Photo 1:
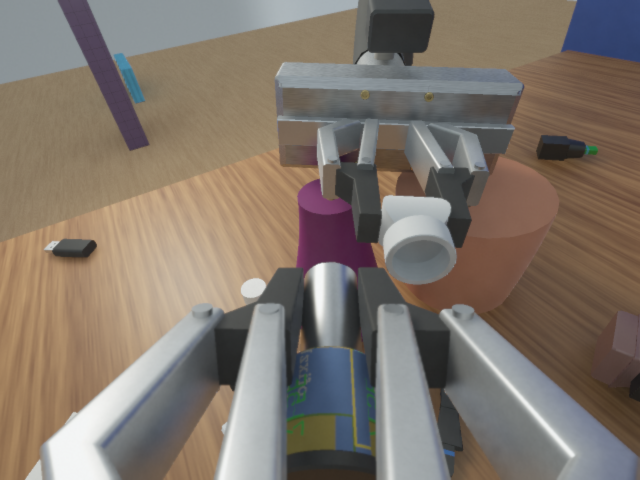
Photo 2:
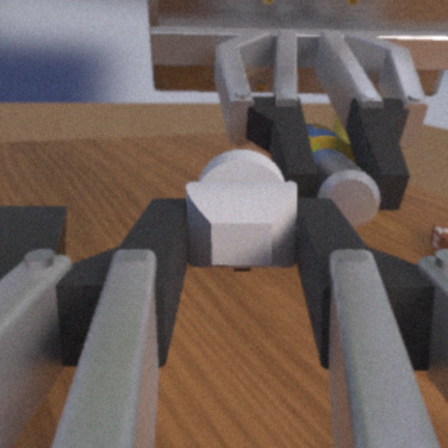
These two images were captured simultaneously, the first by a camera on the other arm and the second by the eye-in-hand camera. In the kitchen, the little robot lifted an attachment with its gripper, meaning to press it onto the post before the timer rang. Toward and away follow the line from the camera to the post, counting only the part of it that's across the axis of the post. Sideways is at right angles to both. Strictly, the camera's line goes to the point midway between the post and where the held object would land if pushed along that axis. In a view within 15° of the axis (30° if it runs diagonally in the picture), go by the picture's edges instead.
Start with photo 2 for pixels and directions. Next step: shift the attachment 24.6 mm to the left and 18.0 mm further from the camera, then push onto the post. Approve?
Not yet. That move goes the wrong way. Tilt the attachment's rear end 4 deg to the right, pivoting on its leading end. Move the attachment 24.6 mm to the right and 18.0 mm further from the camera. Then slide it straight on.
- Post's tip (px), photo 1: (330, 275)
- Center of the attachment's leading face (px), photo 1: (420, 261)
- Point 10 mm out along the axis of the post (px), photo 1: (330, 254)
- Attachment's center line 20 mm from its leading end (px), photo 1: (412, 224)
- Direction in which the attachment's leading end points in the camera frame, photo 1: [-0.07, 0.63, -0.77]
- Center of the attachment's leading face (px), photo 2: (241, 191)
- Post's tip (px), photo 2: (350, 202)
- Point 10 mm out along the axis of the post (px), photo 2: (360, 215)
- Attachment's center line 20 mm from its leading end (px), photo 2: (241, 221)
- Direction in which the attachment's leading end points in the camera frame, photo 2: [0.04, -0.21, 0.98]
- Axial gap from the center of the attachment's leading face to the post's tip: 3.3 mm
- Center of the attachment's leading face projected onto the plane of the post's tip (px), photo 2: (240, 188)
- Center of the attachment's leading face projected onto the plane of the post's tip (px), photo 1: (422, 268)
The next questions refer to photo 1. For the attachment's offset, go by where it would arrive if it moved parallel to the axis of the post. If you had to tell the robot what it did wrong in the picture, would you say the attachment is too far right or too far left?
I'd say it's too far right.
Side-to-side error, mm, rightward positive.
30.4 mm
